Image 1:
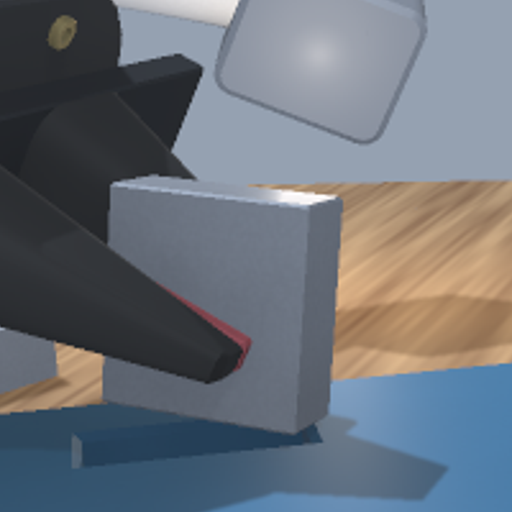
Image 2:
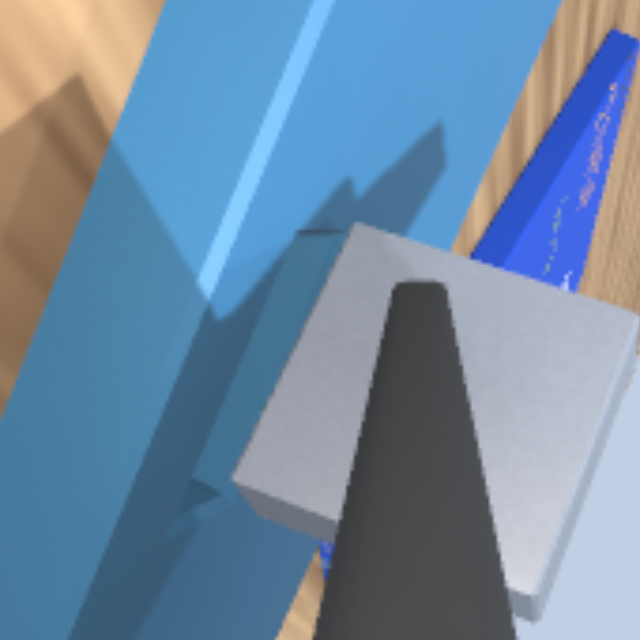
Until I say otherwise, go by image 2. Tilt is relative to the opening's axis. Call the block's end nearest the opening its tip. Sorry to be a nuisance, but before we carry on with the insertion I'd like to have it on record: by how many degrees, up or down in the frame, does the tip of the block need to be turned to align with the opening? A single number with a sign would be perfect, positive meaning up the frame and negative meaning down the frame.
+7°

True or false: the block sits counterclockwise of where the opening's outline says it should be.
False.

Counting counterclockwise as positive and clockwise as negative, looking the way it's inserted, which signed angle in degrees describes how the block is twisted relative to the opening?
-30°

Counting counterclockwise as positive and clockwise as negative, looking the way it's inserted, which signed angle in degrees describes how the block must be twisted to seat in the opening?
30°

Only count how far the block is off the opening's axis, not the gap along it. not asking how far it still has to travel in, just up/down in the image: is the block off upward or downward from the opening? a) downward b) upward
b

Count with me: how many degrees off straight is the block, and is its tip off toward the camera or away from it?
3 degrees, away from the camera.

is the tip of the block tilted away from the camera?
yes

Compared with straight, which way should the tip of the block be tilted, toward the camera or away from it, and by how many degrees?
Toward the camera, 3°
